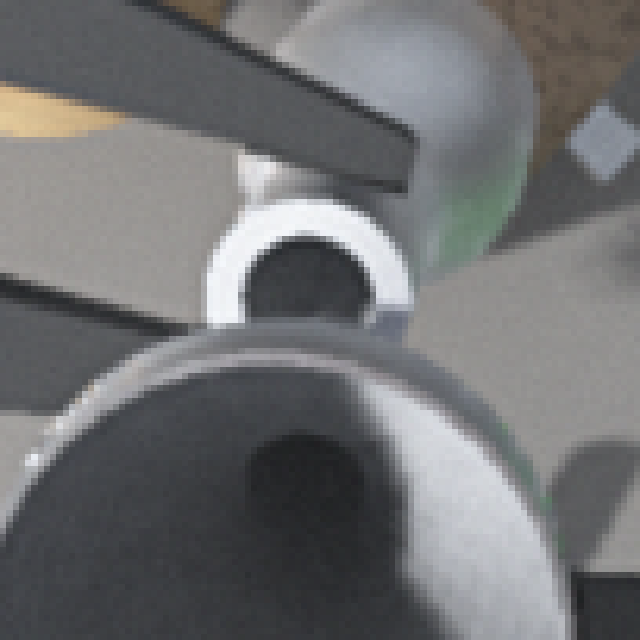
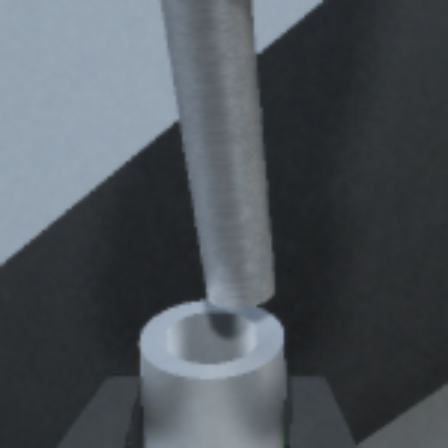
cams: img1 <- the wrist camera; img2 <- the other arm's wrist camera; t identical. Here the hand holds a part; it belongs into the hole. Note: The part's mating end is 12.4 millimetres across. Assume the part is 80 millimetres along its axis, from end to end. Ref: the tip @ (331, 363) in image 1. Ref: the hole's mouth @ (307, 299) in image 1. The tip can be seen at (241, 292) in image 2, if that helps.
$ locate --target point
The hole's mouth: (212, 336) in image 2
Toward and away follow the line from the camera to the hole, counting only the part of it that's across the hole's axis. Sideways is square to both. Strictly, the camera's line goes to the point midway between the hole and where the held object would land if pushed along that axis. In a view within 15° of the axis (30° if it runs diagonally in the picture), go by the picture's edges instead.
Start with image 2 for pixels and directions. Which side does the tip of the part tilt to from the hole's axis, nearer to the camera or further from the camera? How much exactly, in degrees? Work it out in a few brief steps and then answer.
Tip at (241, 292)
30 mm back along its center line: (217, 95)
If it were straight, that would be at (238, 99)
The difference has a component of 5.0 px further from the camera
At about 2.57 px/mm, that's 5.0 / 2.57 = 1.9 mm
Its tail end leans asin(1.9 / 30) = 4° that way, so its tip points nearer to the camera
Answer: Nearer, 4°
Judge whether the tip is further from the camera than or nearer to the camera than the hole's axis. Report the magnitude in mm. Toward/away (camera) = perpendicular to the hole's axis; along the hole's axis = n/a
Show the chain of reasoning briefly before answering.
Image 2: tip at (241, 292), hole at (212, 336)
Image 1: tip at (331, 363), hole at (307, 299)
Let g be the gap along the axis, d the offset away from image 2's camera, and s the offset to the right in image 2
s ≈ 4.4 mm
In image 2 it looks 6.1 mm out along the axis: 0.85 g + 0.53 d - 0.01 s = 6.1
In image 1 it looks 4.9 mm across the axis (right is positive): 0.97 d + 0.26 s = 4.9
Solving: g = 4.8 mm, d = 3.9 mm
Answer: Further, 3.9 mm
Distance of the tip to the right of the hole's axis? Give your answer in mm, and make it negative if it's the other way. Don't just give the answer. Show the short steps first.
Tip at (241, 292), hole at (212, 336)
Gap along the axis ≈ 4.8 mm
Pushed straight in, it lands at (242, 321)
Its miss has a component of 30.3 px to the right
Scale that way ≈ 6.93 px/mm
Offset = 30.3 / 6.93 = 4.4 mm
Answer: 4.4
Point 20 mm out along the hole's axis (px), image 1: (277, 361)
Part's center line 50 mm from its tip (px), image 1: (299, 514)
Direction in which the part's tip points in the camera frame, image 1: [-0.01, -0.07, 1.00]
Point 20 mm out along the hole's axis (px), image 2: (208, 210)
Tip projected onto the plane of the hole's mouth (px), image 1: (337, 348)
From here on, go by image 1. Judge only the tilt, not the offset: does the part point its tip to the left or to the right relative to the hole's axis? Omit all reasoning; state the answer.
Left
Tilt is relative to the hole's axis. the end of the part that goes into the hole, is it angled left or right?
left
